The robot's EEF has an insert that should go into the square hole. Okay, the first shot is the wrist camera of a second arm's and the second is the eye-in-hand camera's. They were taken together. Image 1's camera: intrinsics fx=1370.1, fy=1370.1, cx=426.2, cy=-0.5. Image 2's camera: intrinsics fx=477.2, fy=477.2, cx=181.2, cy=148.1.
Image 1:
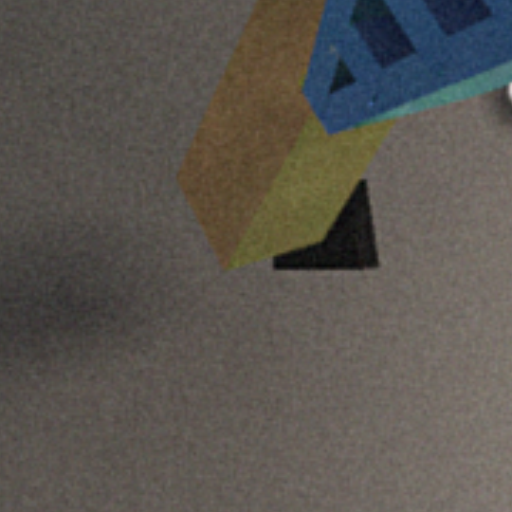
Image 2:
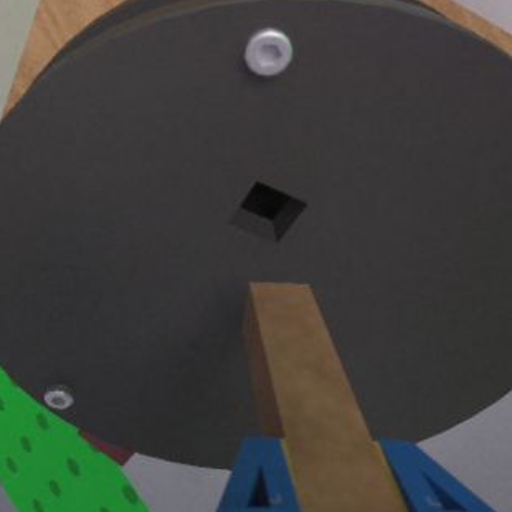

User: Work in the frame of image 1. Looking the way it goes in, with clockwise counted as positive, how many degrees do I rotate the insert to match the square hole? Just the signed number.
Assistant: +22.6

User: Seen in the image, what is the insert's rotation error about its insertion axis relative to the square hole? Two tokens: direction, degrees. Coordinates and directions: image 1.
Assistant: anticlockwise 22.6

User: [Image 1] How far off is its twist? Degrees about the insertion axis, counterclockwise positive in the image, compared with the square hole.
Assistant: +22.6

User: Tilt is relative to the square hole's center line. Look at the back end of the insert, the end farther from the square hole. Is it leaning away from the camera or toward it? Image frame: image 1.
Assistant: Away

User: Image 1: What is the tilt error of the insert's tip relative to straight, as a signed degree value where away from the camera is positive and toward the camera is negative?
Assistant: -3.2°

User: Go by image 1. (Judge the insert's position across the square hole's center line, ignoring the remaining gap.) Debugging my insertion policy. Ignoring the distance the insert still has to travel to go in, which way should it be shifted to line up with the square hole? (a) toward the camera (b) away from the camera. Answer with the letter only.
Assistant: b

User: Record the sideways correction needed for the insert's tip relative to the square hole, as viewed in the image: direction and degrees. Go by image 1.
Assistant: Right, 7.3°

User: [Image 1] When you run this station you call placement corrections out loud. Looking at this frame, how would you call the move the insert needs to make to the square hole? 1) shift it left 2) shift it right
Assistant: 2

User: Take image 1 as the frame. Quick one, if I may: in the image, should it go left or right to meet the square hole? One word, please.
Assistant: right
